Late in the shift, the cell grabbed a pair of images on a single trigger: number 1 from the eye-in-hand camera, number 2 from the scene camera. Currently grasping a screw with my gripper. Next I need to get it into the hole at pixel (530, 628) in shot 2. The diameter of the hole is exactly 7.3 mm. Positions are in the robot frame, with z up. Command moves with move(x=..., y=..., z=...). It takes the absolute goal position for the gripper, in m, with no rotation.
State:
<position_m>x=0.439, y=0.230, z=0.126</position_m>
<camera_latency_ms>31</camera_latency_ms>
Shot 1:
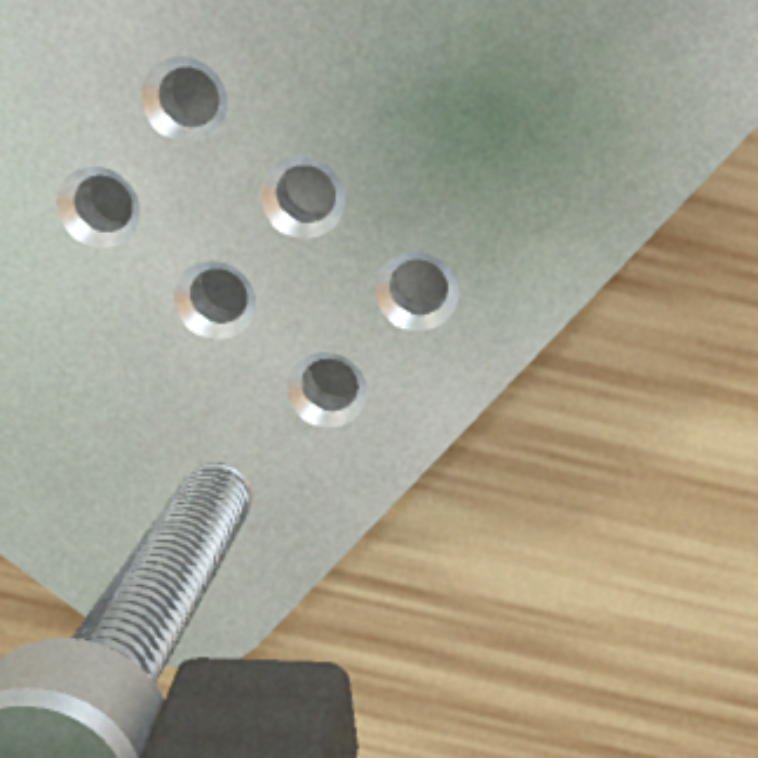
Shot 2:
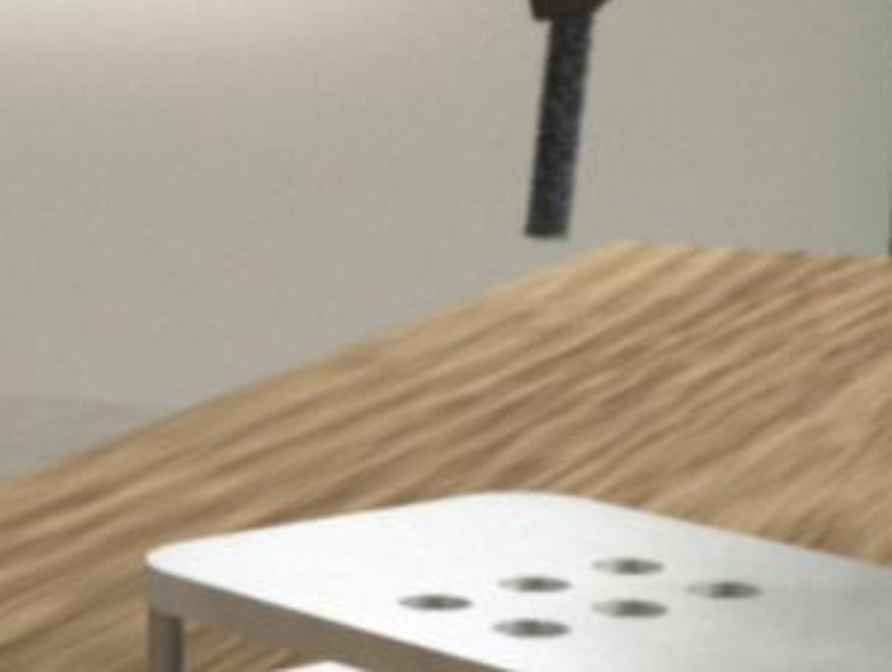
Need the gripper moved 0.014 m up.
move(x=0.439, y=0.230, z=0.140)
